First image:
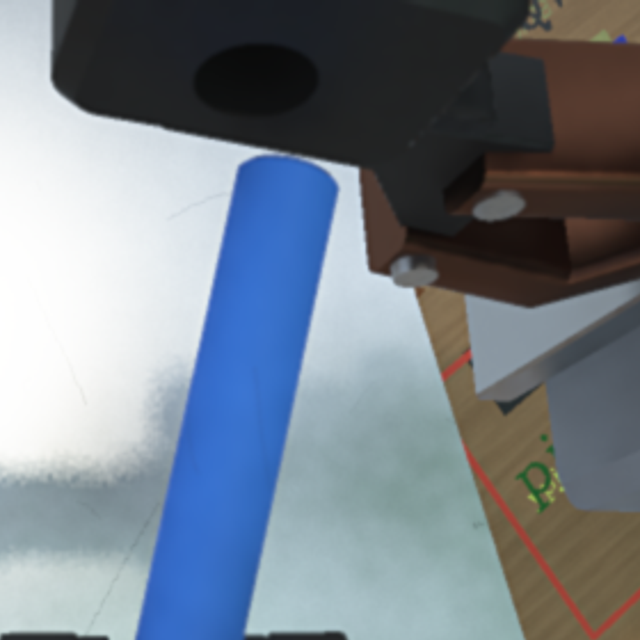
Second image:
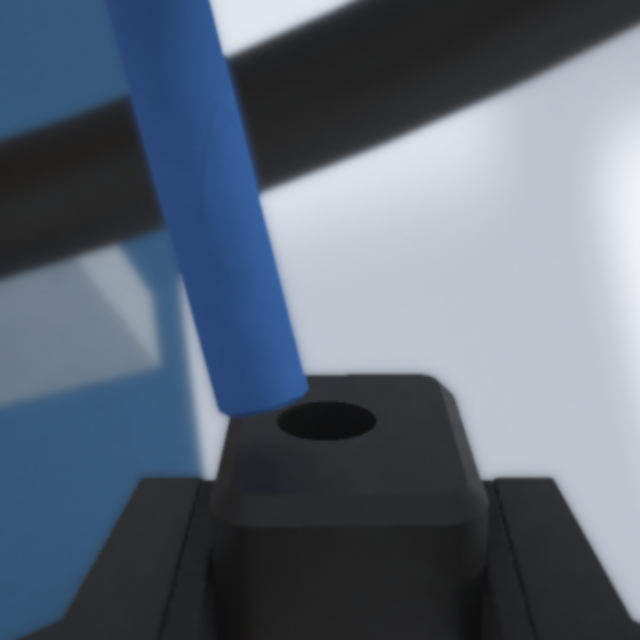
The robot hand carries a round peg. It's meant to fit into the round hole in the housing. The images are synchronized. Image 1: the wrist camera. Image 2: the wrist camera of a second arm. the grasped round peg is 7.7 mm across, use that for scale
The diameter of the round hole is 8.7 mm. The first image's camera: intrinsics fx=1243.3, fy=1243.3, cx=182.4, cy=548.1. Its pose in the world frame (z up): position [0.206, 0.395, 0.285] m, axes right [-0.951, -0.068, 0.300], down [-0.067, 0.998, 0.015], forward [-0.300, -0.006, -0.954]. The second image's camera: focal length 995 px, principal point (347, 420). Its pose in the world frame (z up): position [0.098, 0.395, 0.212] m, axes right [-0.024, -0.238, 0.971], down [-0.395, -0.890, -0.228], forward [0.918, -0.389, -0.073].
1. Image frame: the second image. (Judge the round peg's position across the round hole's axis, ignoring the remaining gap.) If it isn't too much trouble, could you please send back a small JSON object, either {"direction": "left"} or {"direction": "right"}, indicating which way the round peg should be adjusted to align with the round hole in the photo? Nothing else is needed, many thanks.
{"direction": "right"}
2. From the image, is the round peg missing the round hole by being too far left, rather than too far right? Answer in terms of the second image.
Yes
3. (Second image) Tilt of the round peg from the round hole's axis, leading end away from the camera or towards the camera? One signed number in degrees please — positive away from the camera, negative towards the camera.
-9.5
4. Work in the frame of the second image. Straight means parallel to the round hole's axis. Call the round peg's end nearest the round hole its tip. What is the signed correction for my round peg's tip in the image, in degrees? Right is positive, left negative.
-12.7°
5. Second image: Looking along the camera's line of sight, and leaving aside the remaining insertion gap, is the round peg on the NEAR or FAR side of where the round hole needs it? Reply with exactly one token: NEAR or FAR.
NEAR
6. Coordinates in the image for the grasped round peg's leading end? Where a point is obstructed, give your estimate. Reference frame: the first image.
(289, 173)
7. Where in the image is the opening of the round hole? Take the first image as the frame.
(255, 82)
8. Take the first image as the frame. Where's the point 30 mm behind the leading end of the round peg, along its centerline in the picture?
(203, 573)
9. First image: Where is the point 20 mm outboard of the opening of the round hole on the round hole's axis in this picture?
(261, 353)
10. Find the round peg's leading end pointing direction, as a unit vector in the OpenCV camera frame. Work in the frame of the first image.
[0.21, -0.98, 0.06]
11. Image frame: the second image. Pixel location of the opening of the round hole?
(326, 420)
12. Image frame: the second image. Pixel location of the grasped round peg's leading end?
(264, 404)
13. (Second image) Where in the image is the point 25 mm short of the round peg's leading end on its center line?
(181, 90)
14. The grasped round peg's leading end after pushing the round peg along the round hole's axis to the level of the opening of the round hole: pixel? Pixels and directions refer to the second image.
(265, 442)
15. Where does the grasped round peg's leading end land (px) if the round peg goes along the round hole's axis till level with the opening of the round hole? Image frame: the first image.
(288, 132)
